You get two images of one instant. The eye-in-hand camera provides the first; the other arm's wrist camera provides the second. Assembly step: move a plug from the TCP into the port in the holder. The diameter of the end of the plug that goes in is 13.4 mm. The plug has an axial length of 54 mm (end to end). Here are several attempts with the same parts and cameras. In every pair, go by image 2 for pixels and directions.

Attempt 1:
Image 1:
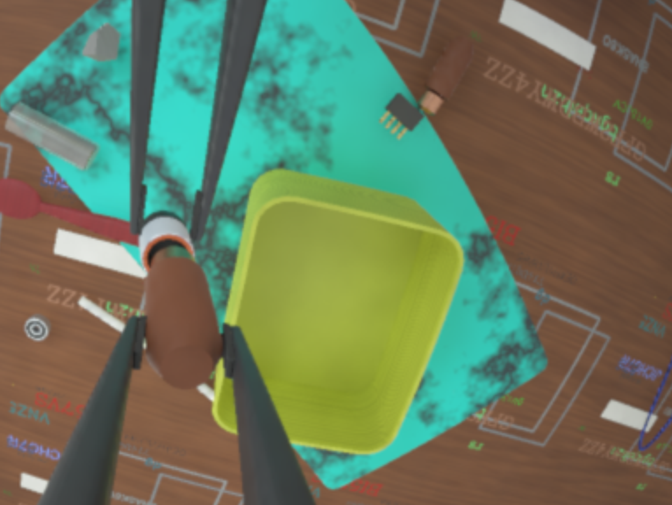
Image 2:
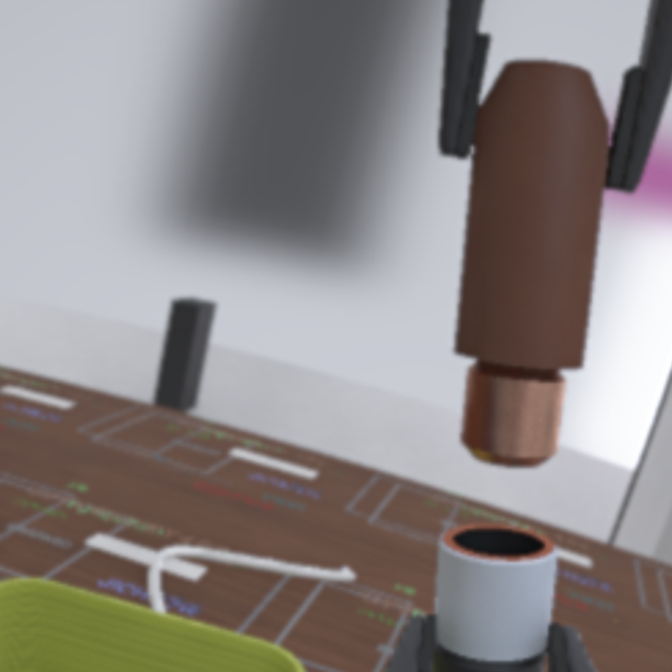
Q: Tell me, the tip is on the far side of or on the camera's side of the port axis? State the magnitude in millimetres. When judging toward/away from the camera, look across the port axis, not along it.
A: camera's side, 3.6 mm

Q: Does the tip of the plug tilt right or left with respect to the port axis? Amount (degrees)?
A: left, 2°

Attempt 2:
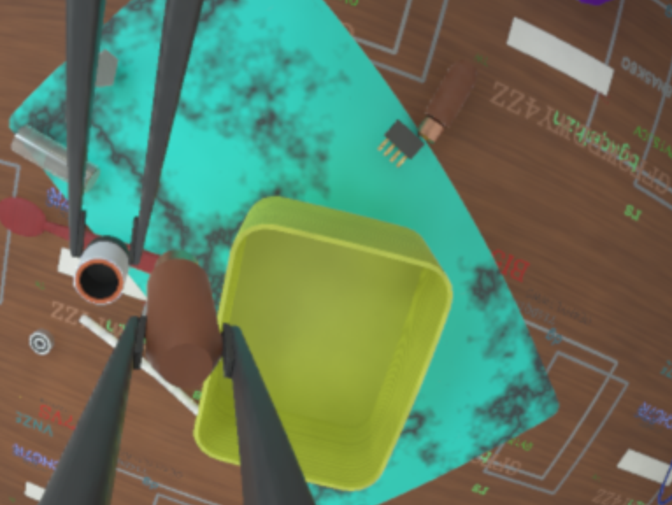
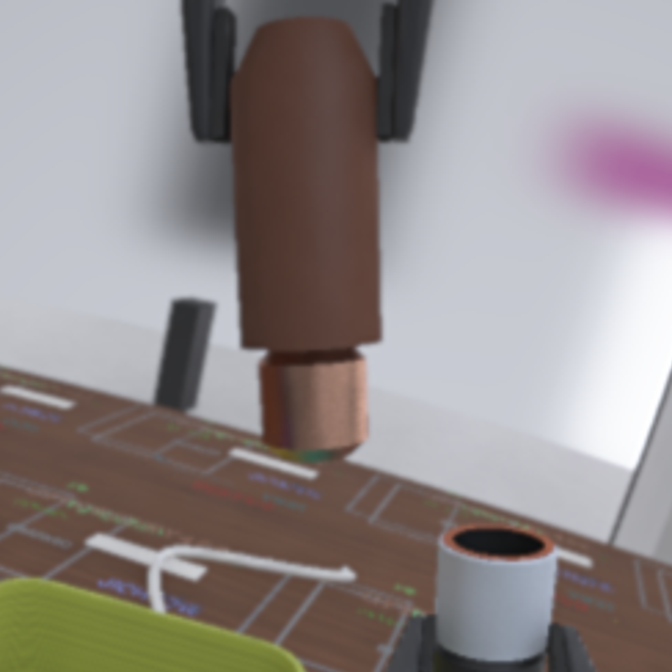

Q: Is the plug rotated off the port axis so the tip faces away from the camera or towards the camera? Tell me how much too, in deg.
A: 0°

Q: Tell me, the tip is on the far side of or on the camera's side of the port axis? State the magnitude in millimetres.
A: camera's side, 13.2 mm

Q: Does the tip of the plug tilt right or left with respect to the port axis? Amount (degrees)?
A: right, 3°

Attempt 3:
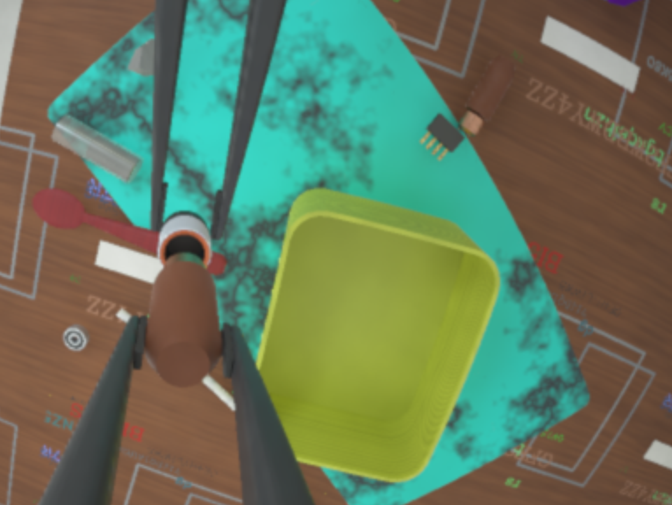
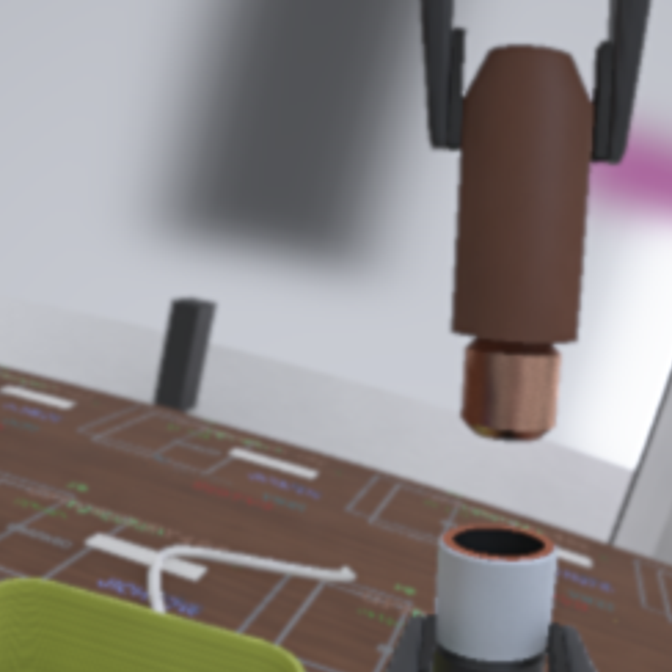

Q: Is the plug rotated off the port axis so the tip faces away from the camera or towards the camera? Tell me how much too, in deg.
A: 0°

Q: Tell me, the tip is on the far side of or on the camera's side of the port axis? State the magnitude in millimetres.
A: 0.0 mm

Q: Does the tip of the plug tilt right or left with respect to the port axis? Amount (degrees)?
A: 0°

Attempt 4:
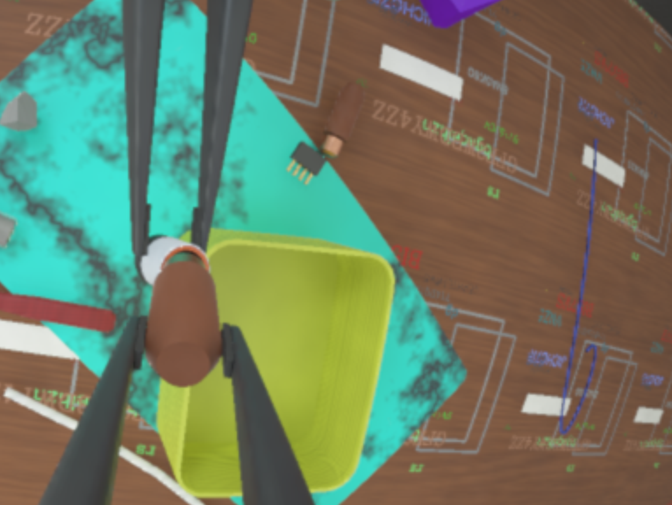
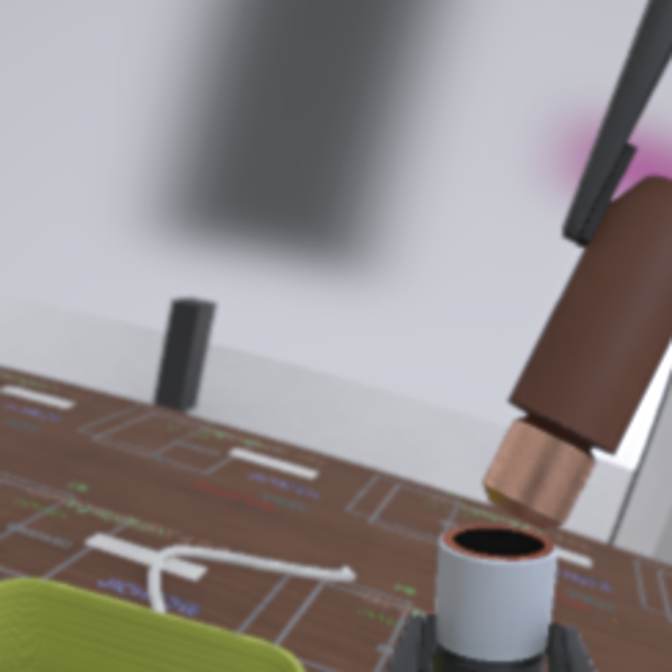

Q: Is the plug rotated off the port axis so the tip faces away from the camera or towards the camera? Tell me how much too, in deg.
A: towards, 14°

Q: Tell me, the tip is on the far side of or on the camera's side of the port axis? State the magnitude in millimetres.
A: camera's side, 0.7 mm

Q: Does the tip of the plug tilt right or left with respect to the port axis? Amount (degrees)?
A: left, 22°
